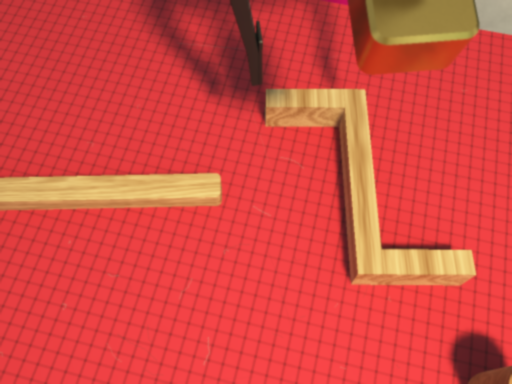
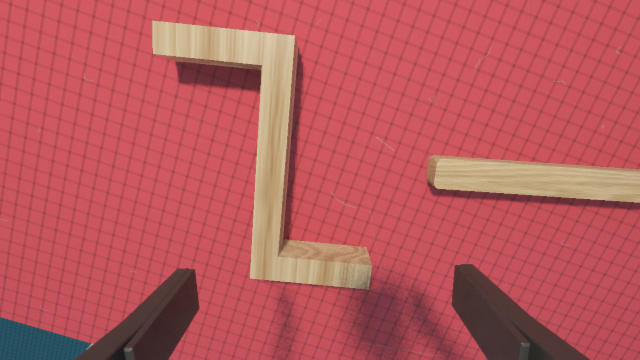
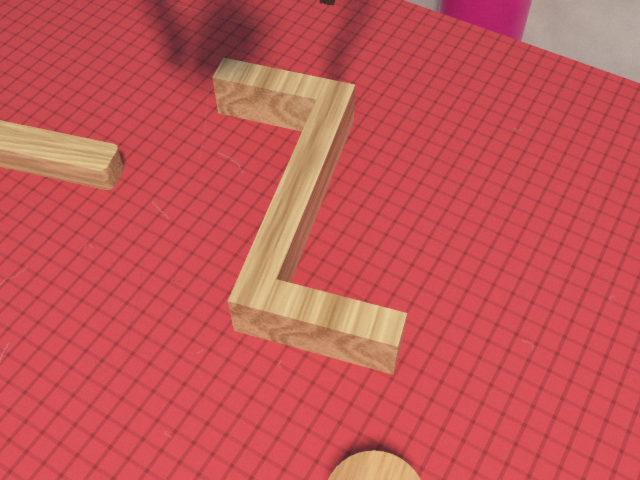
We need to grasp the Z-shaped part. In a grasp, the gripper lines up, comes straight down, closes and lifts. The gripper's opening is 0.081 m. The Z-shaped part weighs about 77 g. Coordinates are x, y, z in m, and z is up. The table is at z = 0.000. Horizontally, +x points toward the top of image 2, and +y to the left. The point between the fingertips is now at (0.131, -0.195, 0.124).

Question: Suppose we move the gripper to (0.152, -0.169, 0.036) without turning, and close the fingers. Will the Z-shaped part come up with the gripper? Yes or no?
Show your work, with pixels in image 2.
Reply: Open fingertips: (207, 170) and (348, 168)
Their height above the table: 0.036 m
Way in: clear.
Between the pads: nothing. They close 0.008 m short of it.
Answer: No

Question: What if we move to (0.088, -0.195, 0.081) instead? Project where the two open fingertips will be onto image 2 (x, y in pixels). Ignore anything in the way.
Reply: (239, 320) and (408, 318)

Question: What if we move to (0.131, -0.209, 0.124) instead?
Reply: (241, 287) and (496, 283)

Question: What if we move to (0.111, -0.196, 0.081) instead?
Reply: (239, 277) and (414, 274)

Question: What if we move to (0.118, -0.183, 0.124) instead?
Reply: (165, 324) and (412, 320)

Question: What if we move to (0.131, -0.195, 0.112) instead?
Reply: (210, 270) and (438, 266)
